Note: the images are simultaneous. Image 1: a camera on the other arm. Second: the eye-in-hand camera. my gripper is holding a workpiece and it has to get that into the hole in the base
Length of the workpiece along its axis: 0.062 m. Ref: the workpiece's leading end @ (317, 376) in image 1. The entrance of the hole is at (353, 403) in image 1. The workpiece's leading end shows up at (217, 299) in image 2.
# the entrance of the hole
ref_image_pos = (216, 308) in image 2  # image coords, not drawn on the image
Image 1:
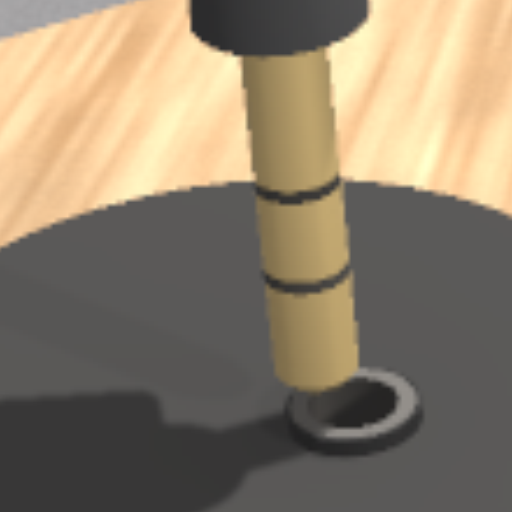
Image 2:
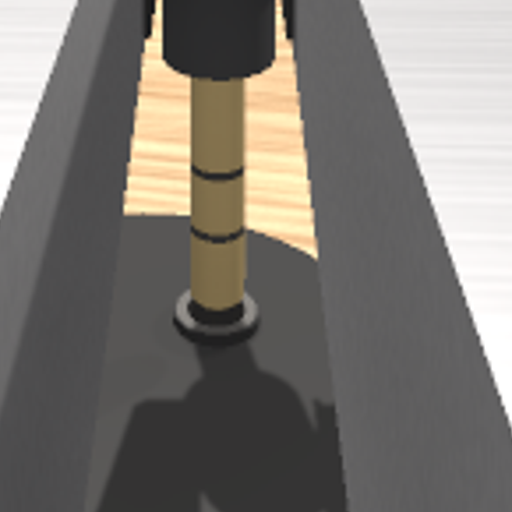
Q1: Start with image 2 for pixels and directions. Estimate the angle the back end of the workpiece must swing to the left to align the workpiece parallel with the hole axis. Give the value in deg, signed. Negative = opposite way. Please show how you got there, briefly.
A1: Tip at (217, 299)
30 mm back along its center line: (218, 56)
If it were straight, that would be at (218, 56)
The difference has a component of 0.0 px to the right
At about 8.79 px/mm, that's 0.0 / 8.79 = 0.0 mm
Its back end leans asin(0.0 / 30) = 0° that way
Answer: 0

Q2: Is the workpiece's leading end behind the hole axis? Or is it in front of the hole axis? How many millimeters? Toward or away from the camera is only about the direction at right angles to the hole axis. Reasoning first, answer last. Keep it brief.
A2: Image 2: tip at (217, 299), hole at (216, 308)
Image 1: tip at (317, 376), hole at (353, 403)
Let g be the gap along the axis, d the offset away from image 2's camera, and s the offset to the right in image 2
s ≈ 0.1 mm
In image 2 it looks 1.0 mm out along the axis: 0.83 g + 0.56 d = 1.0
In image 1 it looks -2.4 mm across the axis (right is positive): 0.99 d + 0.12 s = -2.4
Solving: g = 2.8 mm, d = -2.4 mm
Answer: In front, 2.4 mm

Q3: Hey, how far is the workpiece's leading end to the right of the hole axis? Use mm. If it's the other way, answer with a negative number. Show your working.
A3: Tip at (217, 299), hole at (216, 308)
Gap along the axis ≈ 2.9 mm
Pushed straight in, it lands at (217, 321)
Its miss has a component of 0.8 px to the right
Scale that way ≈ 8.43 px/mm
Offset = 0.8 / 8.43 = 0.1 mm
Answer: 0.1

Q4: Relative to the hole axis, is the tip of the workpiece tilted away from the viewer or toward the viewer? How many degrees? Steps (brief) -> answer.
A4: If it were straight, the workpiece would be seen about 56° from end-on
It's seen about 56° from end-on
Its back end leans 56 - 56 = 0°
Answer: 0 degrees
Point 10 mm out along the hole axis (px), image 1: (341, 288)
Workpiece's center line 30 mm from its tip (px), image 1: (280, 16)
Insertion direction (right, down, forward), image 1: [0.09, 0.91, 0.40]
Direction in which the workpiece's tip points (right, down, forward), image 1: [0.09, 0.91, 0.40]
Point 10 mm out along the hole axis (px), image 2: (216, 231)
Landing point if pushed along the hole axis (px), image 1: (321, 409)
